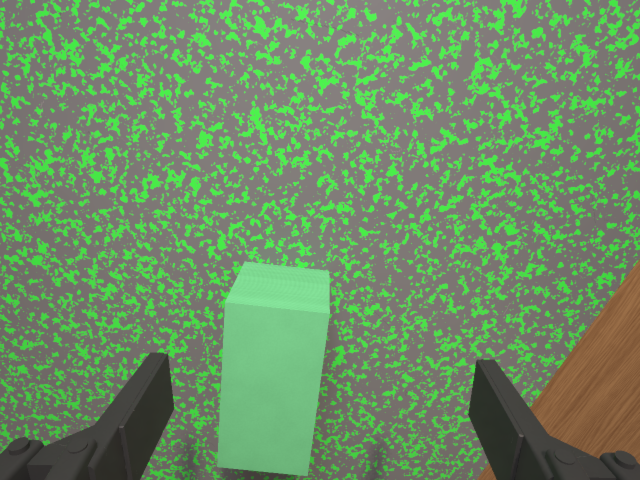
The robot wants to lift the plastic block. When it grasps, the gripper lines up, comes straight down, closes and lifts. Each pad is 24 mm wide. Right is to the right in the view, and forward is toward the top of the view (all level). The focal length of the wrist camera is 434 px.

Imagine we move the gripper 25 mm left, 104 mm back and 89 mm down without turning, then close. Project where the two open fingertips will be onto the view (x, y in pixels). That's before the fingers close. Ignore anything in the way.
[198, 429] and [369, 433]

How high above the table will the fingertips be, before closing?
7 mm

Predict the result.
It slips out as the fingers close.

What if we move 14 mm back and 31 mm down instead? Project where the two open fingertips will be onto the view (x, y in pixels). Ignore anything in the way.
[198, 363] and [446, 368]

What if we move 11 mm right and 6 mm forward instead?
[201, 367] and [505, 374]
